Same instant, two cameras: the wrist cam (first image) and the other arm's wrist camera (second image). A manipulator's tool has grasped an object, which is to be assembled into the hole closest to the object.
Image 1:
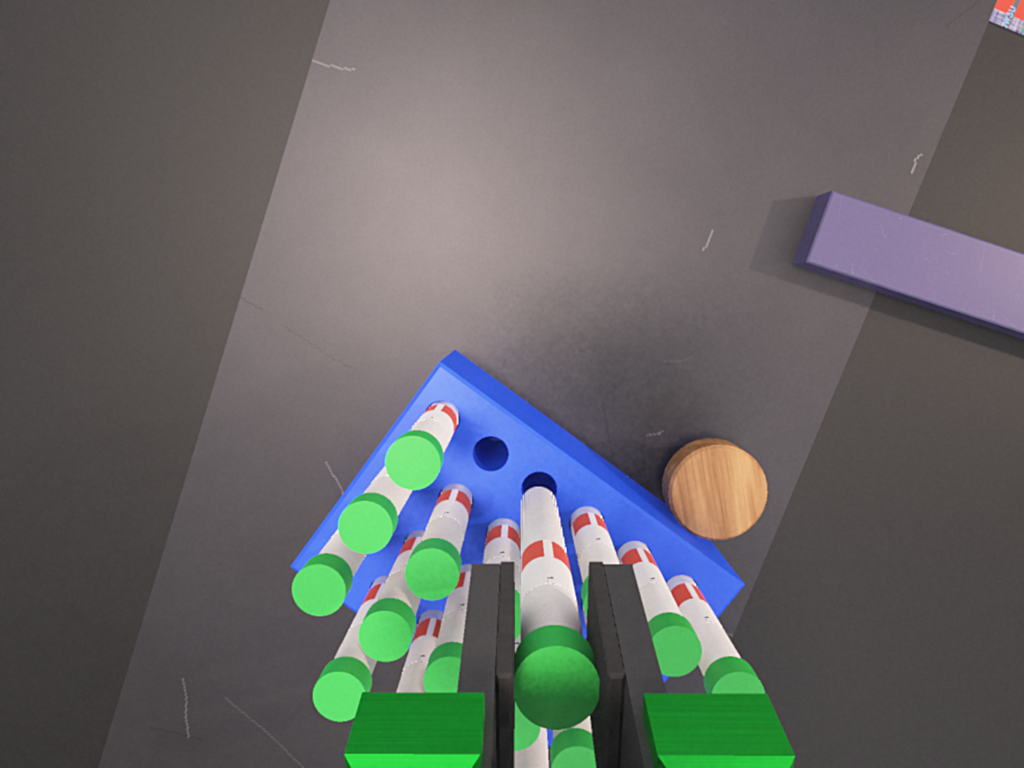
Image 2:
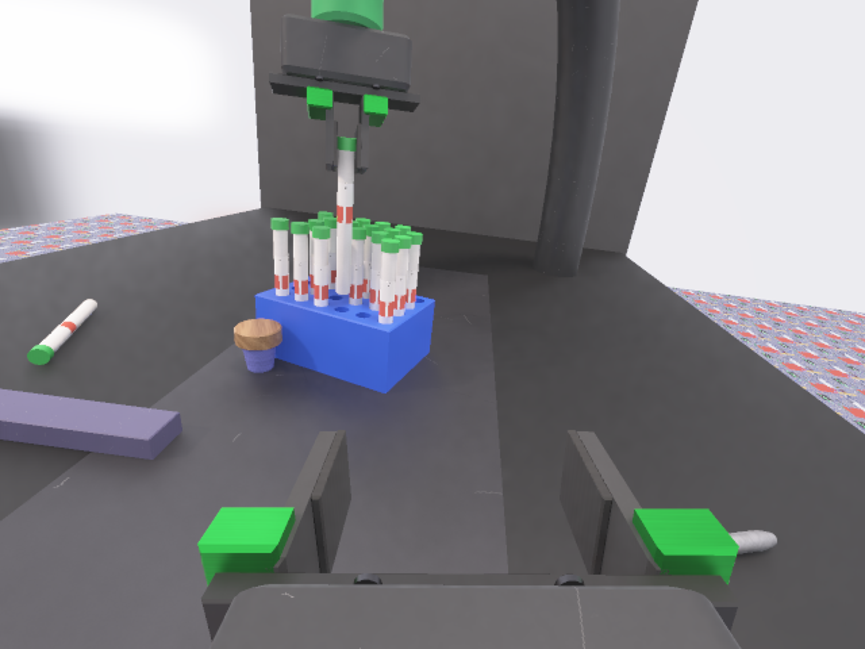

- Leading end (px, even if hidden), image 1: (538, 503)
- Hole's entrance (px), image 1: (539, 488)
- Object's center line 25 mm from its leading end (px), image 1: (540, 527)
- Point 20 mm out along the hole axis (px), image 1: (540, 507)
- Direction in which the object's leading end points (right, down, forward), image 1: [0.01, -0.08, 1.00]
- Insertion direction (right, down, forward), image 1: [0.01, -0.12, 0.99]
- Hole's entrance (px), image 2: (342, 309)
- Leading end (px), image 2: (343, 292)
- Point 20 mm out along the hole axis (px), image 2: (342, 284)
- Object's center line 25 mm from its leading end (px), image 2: (343, 260)
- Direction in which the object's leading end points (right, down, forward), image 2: [-0.11, 0.90, 0.42]
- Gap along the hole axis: 13.5 mm
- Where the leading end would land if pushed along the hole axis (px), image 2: (342, 309)
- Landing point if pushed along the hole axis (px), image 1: (537, 491)

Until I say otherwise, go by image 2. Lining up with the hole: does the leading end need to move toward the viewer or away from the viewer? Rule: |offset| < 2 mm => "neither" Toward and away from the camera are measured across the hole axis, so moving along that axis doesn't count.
neither

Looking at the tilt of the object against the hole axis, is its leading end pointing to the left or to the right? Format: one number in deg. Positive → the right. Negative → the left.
-0.2

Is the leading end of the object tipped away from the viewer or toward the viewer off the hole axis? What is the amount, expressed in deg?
2.5 degrees away

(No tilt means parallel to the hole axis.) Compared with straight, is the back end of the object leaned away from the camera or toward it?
Toward the camera
